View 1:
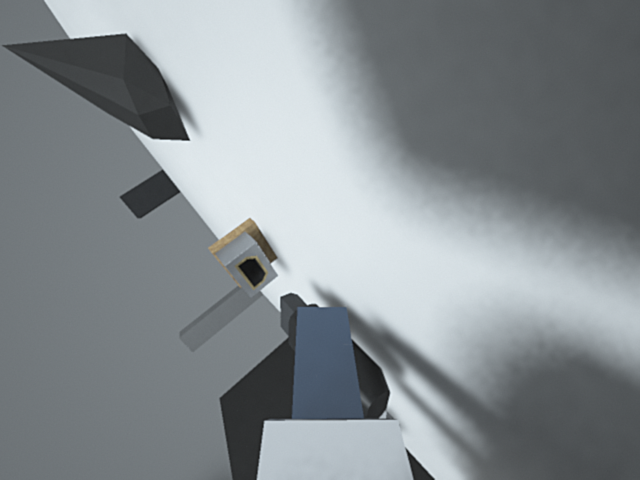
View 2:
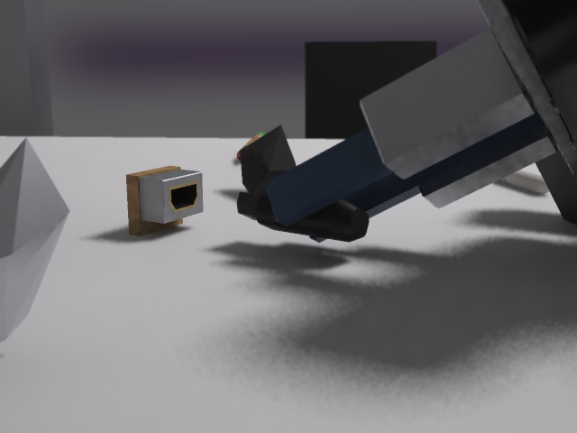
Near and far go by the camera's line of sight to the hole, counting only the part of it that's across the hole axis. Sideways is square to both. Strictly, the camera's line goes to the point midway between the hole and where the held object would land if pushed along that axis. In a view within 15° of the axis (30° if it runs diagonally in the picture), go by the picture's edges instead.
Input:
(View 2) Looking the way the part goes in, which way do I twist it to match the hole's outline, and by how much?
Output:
Counterclockwise, 26°
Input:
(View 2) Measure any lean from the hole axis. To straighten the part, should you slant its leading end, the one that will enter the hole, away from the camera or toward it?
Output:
toward
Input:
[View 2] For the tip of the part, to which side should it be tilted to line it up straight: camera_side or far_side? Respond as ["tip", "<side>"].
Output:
["tip", "camera_side"]
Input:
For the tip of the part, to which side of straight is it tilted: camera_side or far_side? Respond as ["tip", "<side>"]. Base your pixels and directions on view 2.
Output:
["tip", "far_side"]
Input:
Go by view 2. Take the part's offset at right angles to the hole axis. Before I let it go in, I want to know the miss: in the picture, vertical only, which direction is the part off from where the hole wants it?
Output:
Down
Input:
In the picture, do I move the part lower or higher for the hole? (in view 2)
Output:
Move it higher in the picture.
